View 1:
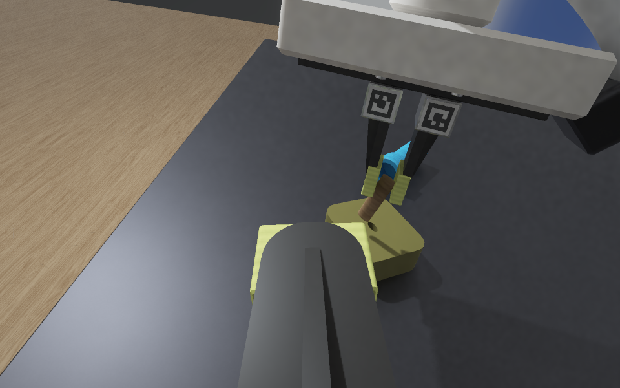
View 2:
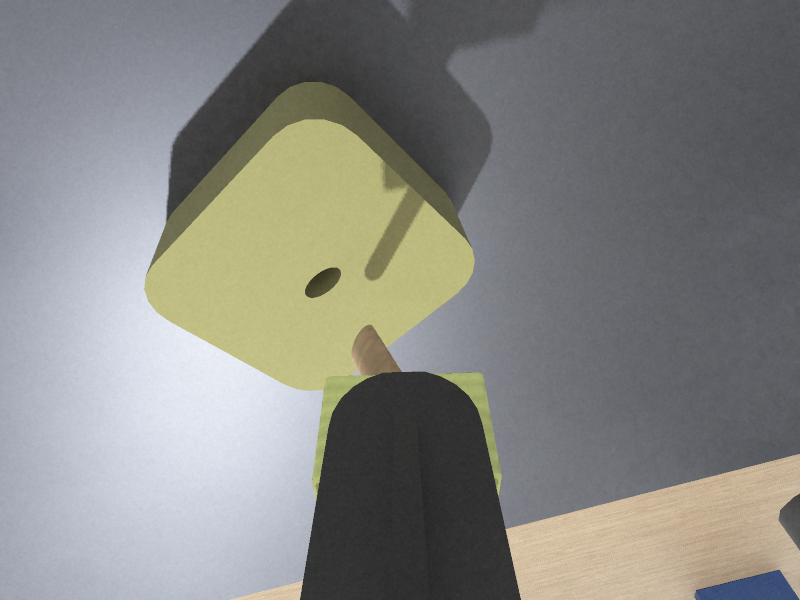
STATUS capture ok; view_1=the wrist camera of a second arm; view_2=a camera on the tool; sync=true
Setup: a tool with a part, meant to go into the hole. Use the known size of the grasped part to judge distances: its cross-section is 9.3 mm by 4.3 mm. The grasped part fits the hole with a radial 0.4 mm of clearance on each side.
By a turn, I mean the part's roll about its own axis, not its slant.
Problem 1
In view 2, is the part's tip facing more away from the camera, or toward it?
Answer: Away

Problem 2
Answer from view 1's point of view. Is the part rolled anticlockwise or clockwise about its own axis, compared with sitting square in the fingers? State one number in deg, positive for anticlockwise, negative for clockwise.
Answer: -27

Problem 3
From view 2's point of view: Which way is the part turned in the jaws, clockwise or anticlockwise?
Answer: Clockwise
